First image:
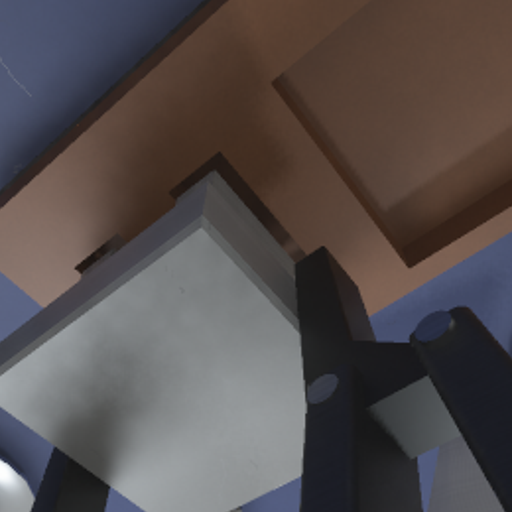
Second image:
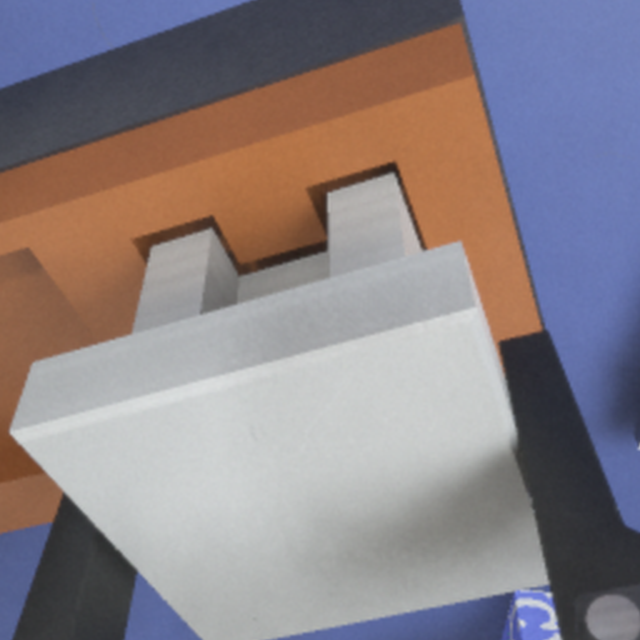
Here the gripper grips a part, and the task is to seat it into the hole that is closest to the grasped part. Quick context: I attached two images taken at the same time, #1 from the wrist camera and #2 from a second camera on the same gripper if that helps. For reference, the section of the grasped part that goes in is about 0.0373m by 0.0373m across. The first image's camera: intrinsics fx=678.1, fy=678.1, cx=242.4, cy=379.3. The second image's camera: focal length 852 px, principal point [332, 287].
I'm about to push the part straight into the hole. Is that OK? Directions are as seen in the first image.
Yes. It's lined up and straight, so push it straight in.
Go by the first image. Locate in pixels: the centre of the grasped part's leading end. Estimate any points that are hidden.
[205, 285]
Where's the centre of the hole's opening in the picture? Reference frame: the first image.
[208, 281]
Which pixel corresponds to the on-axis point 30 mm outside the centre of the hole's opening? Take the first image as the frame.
[199, 368]
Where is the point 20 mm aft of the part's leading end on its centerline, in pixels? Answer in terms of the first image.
[197, 341]
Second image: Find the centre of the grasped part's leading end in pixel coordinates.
[314, 302]
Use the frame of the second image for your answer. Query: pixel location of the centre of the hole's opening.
[308, 302]
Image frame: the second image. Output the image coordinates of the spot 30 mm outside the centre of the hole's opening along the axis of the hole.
[304, 455]
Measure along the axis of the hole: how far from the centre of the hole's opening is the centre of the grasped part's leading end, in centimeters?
0.06 cm
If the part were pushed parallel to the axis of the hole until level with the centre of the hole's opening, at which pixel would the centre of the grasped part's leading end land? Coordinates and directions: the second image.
[314, 300]
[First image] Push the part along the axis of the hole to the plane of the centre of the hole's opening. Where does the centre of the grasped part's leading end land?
[205, 283]
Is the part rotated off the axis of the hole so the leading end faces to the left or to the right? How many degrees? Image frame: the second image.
1.1 degrees left
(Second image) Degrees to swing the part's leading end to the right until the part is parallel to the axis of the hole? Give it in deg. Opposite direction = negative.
1.1
